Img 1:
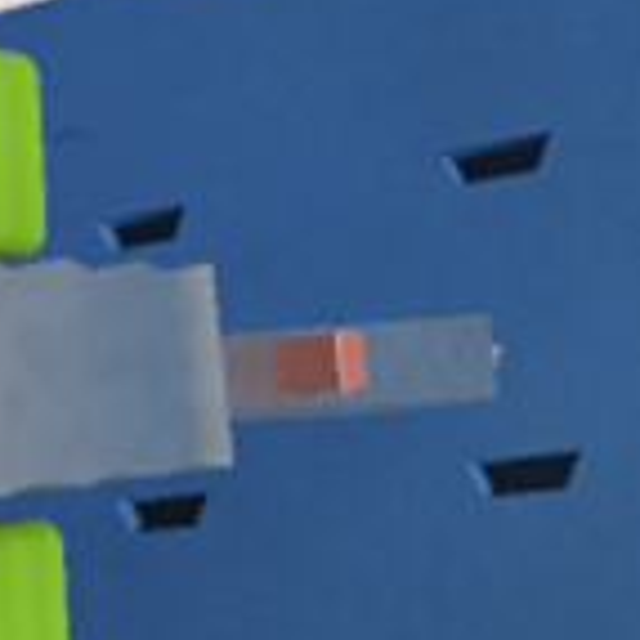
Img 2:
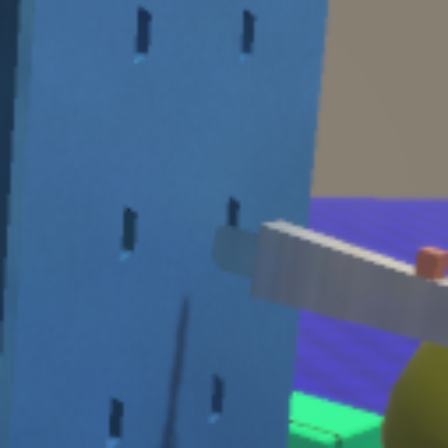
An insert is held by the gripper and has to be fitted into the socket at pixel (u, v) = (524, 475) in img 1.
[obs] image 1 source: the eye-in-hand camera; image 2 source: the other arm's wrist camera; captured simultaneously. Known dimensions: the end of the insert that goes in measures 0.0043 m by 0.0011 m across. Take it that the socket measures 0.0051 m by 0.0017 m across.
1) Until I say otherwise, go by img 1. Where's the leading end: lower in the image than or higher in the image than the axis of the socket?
higher
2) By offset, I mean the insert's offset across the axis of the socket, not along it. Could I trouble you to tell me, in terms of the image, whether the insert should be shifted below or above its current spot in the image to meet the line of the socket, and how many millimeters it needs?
Below, 4 mm
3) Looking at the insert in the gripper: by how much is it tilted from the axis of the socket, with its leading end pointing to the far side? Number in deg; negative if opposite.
-2
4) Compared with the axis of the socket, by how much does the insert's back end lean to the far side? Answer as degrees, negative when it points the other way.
2
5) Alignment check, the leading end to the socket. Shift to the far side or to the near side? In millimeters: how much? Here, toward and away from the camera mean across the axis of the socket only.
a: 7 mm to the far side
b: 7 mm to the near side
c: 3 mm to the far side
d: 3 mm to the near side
d
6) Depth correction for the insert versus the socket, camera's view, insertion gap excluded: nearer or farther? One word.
nearer
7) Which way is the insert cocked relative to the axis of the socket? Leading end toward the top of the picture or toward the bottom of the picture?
up
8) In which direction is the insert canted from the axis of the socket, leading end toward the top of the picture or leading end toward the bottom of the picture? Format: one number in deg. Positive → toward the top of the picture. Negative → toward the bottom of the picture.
7
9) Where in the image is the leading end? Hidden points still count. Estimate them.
(467, 363)
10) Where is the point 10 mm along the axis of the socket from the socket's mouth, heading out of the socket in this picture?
(447, 464)
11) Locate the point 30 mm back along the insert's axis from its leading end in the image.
(104, 384)
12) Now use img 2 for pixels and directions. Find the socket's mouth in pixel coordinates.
(232, 221)
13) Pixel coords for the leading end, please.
(215, 243)
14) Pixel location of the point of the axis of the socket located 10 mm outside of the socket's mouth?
(315, 239)
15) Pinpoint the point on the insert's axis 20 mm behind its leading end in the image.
(404, 299)
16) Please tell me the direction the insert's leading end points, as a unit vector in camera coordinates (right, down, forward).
[-0.77, -0.24, 0.59]
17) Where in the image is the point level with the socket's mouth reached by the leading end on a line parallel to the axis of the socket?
(196, 238)
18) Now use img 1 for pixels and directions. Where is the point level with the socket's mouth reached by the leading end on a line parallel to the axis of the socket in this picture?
(484, 368)
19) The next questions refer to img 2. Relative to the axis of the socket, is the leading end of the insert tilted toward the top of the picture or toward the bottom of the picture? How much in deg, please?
up, 3°
